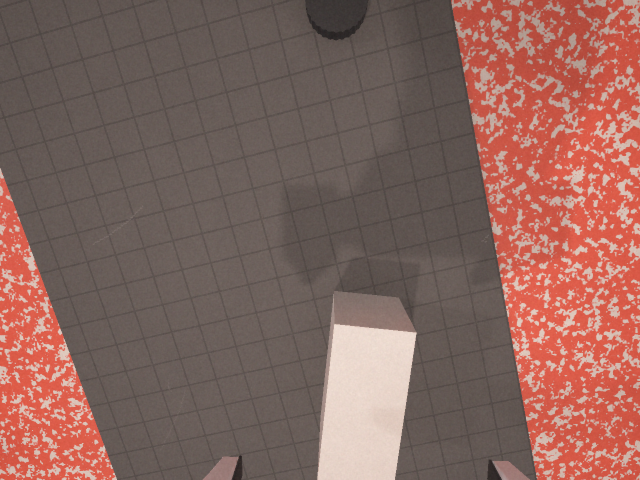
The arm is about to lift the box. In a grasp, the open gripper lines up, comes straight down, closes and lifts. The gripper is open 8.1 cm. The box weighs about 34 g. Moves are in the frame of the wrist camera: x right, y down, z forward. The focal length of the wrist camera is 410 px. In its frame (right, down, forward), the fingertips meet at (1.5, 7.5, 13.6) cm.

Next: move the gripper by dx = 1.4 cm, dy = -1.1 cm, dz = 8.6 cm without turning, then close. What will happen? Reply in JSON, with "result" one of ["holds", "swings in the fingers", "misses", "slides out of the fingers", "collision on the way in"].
{"result": "holds"}
